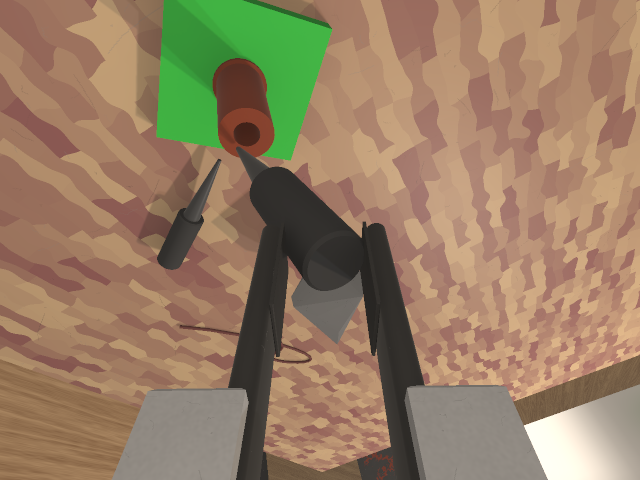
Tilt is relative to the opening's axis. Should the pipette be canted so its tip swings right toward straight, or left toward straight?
Right
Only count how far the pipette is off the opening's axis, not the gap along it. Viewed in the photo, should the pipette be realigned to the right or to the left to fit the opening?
Right
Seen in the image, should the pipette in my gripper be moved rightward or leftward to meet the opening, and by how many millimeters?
Rightward, 4.7 mm
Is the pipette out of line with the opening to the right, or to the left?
left
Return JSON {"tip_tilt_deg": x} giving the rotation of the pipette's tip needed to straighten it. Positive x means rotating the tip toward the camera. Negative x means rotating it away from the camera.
{"tip_tilt_deg": 13}
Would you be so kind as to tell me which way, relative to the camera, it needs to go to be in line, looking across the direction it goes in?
Toward the camera
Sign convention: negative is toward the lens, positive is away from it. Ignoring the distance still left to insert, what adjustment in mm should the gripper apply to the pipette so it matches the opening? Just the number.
-5.6
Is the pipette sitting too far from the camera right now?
Yes
